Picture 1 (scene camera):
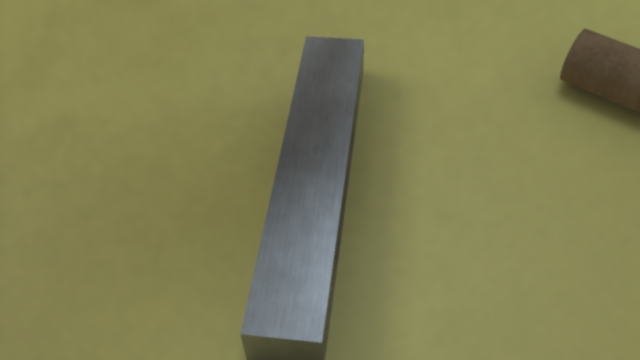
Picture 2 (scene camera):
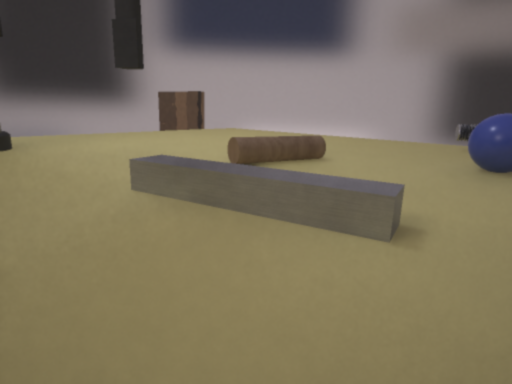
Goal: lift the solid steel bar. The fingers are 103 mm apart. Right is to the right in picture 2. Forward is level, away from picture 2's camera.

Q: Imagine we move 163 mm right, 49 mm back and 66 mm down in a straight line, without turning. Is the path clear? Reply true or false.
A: true
